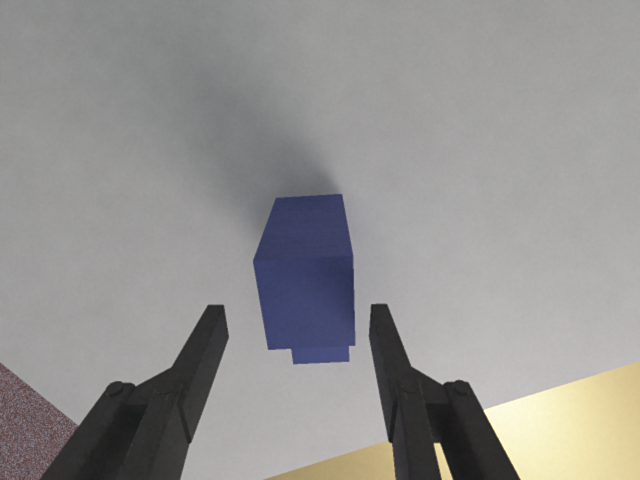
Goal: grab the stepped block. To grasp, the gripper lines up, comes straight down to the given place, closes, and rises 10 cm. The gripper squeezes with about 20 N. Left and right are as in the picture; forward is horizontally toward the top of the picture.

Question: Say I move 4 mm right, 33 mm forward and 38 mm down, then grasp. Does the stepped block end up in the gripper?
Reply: Yes.

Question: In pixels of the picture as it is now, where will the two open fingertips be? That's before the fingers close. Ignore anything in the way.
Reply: (247, 215) and (373, 214)

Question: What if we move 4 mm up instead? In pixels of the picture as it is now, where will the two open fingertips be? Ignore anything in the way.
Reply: (224, 328) and (371, 327)

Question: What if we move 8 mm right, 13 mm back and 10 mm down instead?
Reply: (252, 330) and (382, 330)

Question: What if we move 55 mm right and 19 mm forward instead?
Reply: (361, 284) and (513, 283)

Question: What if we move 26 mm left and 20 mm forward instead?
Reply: (153, 280) and (305, 279)
